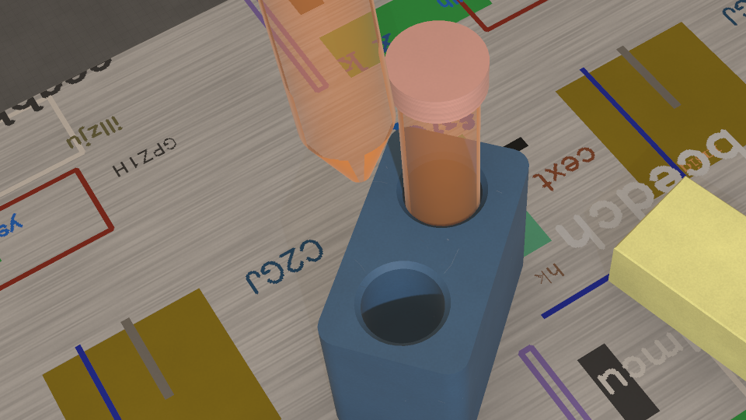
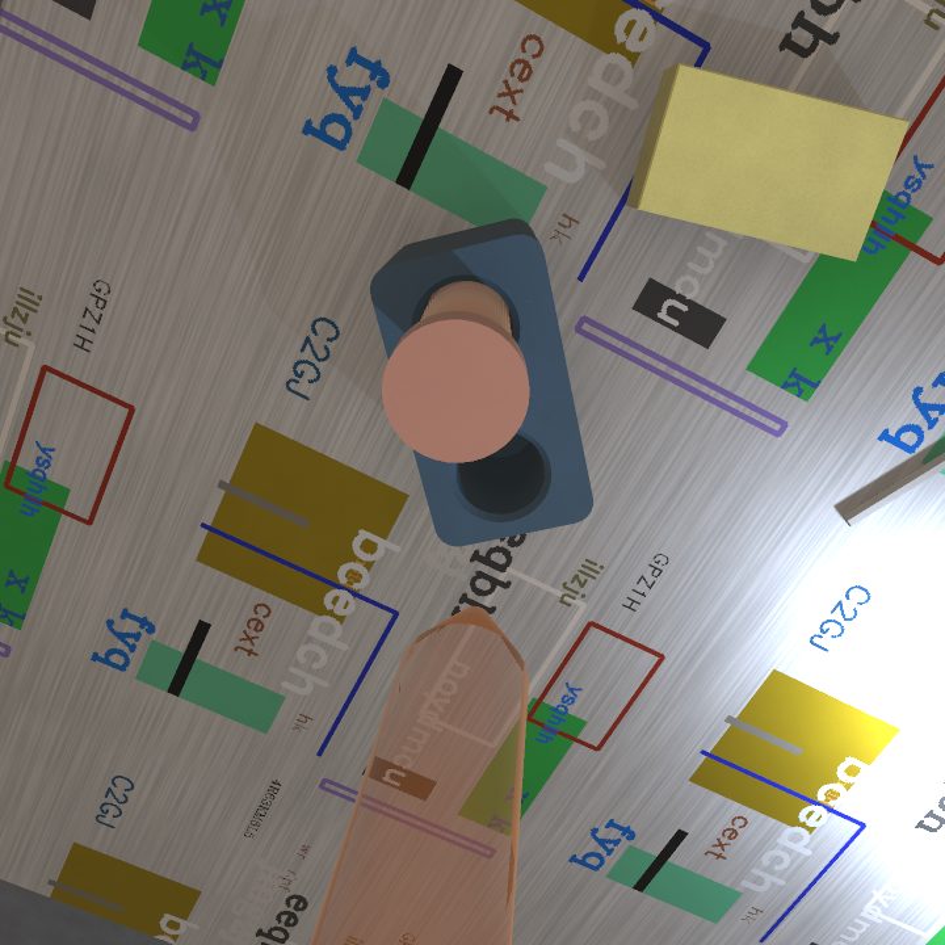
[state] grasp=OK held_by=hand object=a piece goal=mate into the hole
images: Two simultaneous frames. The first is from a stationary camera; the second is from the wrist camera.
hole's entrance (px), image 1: (402, 302)

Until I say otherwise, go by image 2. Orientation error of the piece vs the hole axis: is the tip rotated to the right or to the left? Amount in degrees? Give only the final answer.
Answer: right, 4.6°

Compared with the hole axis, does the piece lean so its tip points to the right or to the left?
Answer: right
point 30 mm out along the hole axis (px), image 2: (501, 513)
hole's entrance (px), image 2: (500, 475)
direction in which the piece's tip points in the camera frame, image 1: [0.14, 0.57, 0.81]

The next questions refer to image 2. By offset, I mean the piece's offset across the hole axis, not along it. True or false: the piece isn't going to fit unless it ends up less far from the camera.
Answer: True

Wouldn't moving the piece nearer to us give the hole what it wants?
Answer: Yes
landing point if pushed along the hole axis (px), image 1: (377, 306)
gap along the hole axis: 79.3 mm
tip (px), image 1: (359, 172)
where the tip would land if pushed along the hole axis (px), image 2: (479, 491)
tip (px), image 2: (475, 618)
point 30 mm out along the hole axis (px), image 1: (397, 256)
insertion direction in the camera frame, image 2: [0.03, -0.36, 0.93]

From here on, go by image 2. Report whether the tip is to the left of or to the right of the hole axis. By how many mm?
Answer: left, 6.5 mm
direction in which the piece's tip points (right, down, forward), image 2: [0.11, -0.36, 0.92]

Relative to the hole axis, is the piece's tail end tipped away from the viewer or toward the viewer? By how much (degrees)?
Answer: away, 0.5°
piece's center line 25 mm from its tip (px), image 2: (462, 682)
